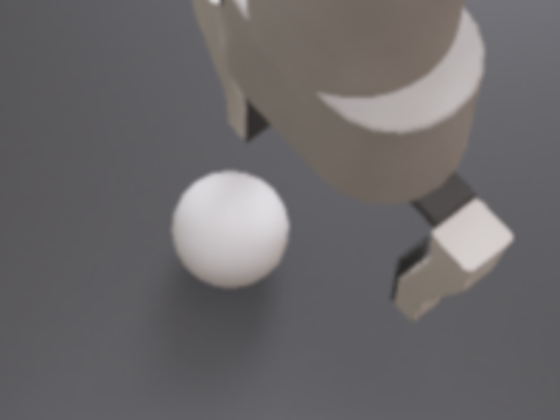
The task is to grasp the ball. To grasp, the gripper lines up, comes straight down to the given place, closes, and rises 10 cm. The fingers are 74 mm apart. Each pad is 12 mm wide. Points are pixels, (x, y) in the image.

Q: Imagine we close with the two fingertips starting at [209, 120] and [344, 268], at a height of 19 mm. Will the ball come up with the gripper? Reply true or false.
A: false
